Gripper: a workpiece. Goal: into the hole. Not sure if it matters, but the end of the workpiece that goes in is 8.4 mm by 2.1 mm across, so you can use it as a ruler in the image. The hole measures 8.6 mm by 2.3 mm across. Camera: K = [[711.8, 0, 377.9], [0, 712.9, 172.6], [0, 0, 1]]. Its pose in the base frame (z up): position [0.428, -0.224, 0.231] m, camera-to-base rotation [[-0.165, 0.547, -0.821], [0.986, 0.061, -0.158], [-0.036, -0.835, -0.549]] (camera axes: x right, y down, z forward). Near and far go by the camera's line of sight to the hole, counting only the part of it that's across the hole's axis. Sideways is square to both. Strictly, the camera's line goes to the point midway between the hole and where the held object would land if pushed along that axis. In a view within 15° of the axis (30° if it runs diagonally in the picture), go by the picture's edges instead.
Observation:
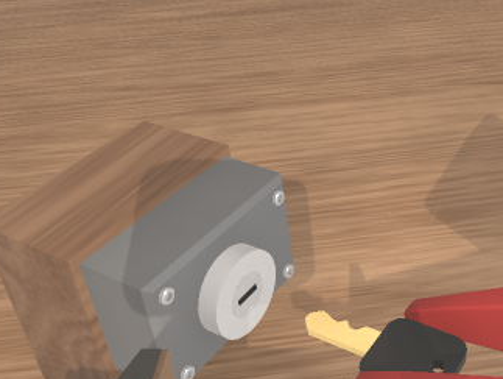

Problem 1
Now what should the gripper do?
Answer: It's lined up and straight, so slide it straight in.
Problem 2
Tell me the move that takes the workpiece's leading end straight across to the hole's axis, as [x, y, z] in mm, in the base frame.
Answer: [0.0, 0.0, 0.0]
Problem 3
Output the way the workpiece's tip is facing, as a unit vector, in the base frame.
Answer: [-0.34, -0.94, 0.00]
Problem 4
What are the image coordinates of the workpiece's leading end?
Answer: (307, 318)
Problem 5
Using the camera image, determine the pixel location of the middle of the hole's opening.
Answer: (247, 294)
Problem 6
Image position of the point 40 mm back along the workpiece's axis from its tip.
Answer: (435, 369)
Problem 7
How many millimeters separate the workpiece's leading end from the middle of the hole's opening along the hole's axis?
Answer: 21.4 mm
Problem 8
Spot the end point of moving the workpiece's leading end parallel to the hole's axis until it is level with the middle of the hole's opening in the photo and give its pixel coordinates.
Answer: (247, 294)
